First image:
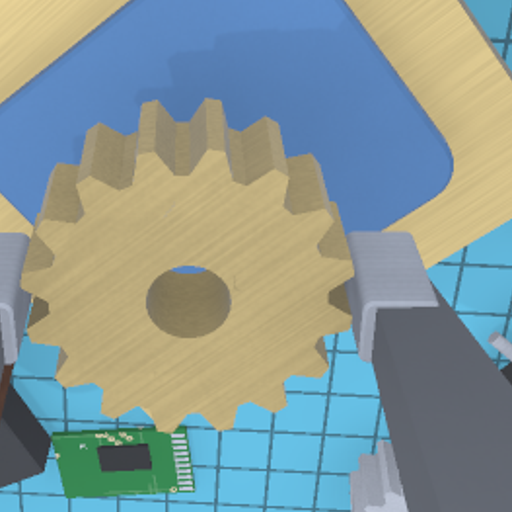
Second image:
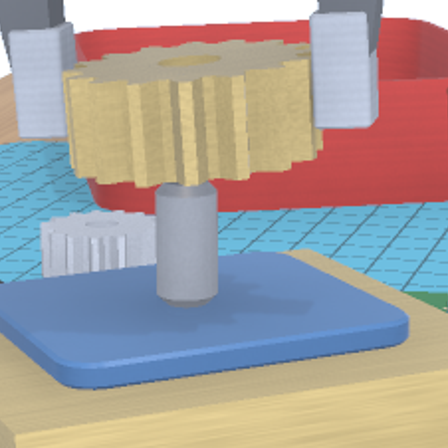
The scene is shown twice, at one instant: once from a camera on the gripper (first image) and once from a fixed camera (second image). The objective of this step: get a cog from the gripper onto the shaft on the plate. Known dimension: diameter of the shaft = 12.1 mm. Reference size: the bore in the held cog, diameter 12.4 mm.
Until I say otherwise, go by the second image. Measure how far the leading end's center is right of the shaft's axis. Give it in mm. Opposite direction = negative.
+1.9
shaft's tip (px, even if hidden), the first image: (202, 226)
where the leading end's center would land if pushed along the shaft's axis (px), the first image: (189, 226)
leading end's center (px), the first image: (188, 240)

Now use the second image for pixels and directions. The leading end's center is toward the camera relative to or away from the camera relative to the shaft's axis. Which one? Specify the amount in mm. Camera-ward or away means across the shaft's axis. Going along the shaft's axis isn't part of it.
toward, 0.5 mm
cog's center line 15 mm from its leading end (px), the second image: (190, 79)
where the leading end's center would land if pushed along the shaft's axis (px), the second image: (196, 181)
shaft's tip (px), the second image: (186, 180)

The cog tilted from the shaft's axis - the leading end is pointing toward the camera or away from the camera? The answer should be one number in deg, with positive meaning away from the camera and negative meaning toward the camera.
+1

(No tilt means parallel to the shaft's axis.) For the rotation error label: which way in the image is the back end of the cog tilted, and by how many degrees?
Left, 4°

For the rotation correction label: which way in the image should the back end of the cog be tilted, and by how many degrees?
Right, 4°
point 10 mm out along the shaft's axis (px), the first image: (199, 259)
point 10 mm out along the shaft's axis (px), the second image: (185, 129)
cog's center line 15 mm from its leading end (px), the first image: (188, 290)
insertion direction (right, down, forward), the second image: [0.04, 0.93, 0.36]
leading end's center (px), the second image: (196, 157)

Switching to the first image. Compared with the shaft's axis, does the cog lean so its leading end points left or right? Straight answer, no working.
left

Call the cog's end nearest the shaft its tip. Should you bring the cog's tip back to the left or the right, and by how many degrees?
The right, 3°
